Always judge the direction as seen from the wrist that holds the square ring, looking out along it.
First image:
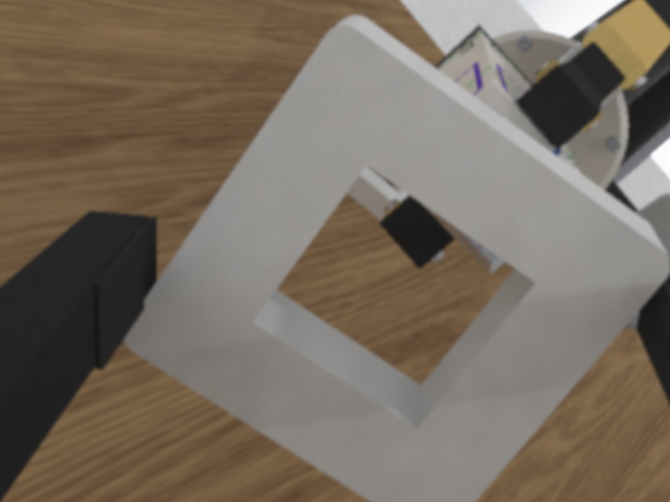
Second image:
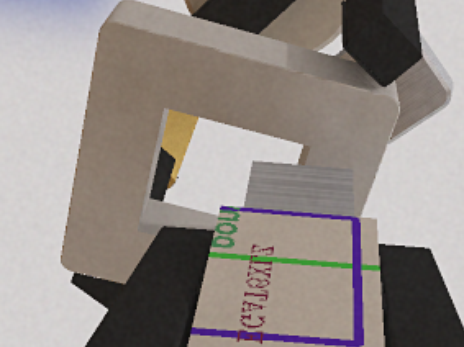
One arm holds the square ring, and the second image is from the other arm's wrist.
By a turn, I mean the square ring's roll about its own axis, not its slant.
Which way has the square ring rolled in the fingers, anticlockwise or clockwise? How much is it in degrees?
clockwise, 31°

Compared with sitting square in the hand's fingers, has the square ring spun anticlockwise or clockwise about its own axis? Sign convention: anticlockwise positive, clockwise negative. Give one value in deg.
-31
